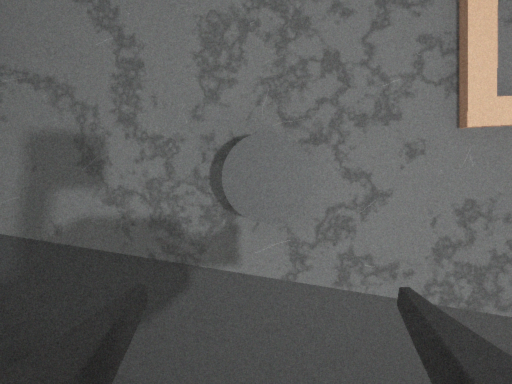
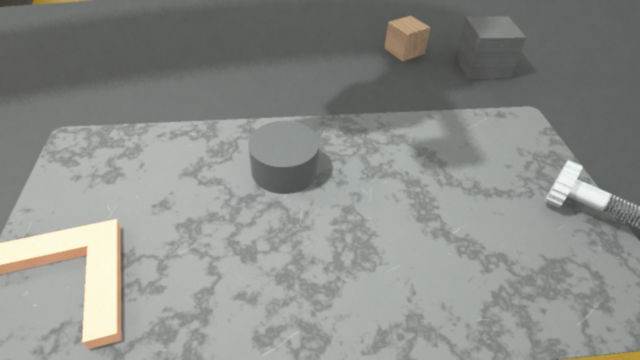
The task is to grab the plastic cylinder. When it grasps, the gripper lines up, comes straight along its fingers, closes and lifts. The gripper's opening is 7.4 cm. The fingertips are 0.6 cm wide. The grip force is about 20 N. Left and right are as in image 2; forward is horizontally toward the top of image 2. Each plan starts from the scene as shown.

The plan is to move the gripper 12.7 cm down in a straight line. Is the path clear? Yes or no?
Yes

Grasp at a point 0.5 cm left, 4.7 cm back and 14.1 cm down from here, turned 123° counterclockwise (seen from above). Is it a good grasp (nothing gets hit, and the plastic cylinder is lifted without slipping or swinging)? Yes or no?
No

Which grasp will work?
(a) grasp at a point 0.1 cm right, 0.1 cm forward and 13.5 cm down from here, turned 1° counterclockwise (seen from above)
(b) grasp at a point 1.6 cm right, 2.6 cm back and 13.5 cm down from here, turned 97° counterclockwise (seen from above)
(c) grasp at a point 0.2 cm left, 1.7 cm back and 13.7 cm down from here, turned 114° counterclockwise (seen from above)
(b)
